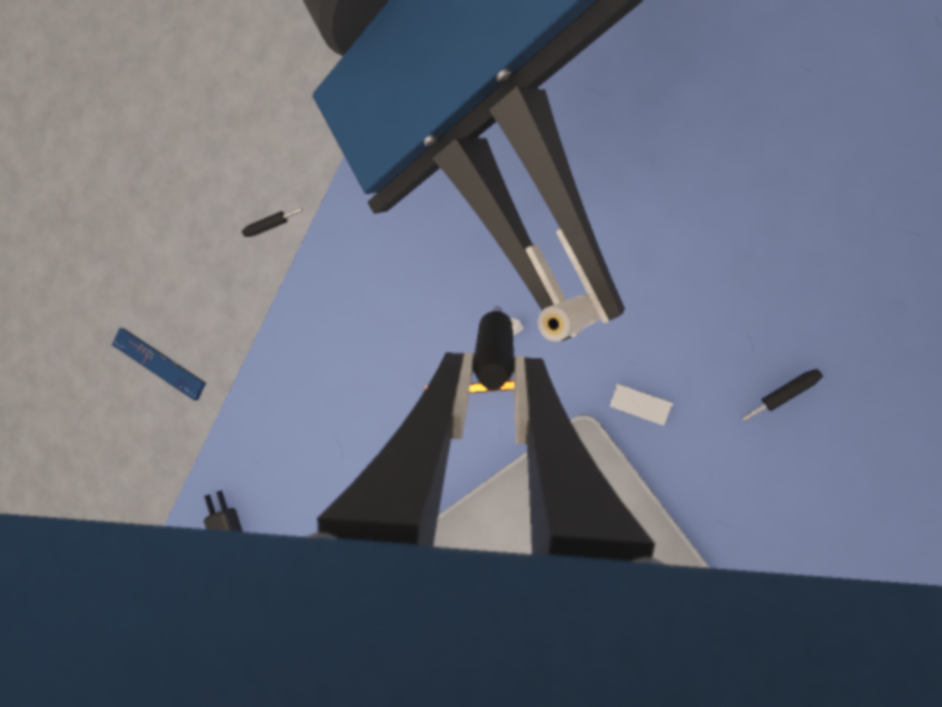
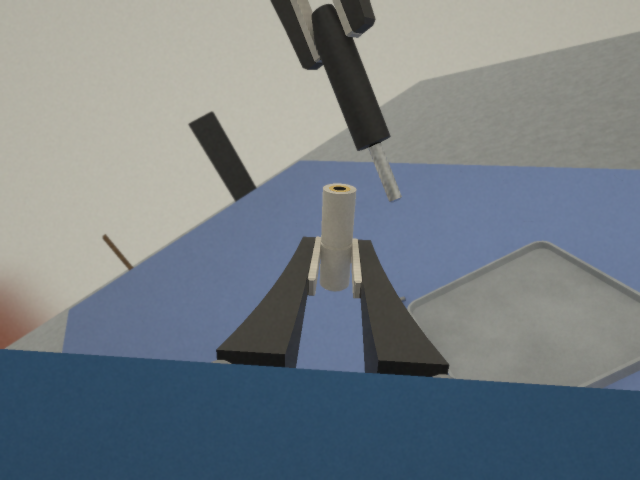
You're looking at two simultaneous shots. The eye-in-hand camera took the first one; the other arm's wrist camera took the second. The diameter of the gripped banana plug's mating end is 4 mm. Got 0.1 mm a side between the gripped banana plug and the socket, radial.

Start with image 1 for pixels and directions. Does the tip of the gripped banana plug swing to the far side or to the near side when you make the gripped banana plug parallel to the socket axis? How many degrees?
near side, 28°

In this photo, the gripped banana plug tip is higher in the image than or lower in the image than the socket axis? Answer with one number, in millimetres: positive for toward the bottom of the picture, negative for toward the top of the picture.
-10.6

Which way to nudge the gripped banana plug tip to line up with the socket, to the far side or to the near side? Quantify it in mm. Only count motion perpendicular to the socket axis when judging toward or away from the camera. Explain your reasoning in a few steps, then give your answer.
Image 1: tip at [496, 311], socket at [553, 324]
Image 2: tip at [396, 201], socket at [339, 188]
Let g be the gap along the axis, d the offset away from image 1's camera, and s the offset downward in image 1
s ≈ -10.6 mm
In image 1 it looks 15.3 mm out along the axis: 0.49 g + 0.87 d + 0.05 s = 15.3
In image 2 it looks -2.8 mm out along the axis: 0.95 g - 0.02 d + 0.31 s = -2.8
Solving: g = 0.9 mm, d = 17.7 mm
Final answer: near side, 17.7 mm

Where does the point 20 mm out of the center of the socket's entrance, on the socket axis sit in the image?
[521, 338]

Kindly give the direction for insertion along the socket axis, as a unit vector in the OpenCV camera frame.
[0.57, -0.25, 0.78]

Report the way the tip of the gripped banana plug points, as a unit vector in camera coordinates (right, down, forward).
[0.05, -0.35, 0.94]

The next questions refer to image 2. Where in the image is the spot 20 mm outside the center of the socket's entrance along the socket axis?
[343, 125]

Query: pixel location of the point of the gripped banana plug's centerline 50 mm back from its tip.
[332, 37]

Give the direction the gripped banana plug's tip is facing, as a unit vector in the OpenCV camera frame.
[0.38, 0.92, 0.09]

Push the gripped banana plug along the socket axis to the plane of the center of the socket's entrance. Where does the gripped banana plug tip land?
[395, 203]

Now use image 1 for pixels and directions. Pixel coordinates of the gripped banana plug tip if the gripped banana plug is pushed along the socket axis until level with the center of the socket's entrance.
[498, 310]
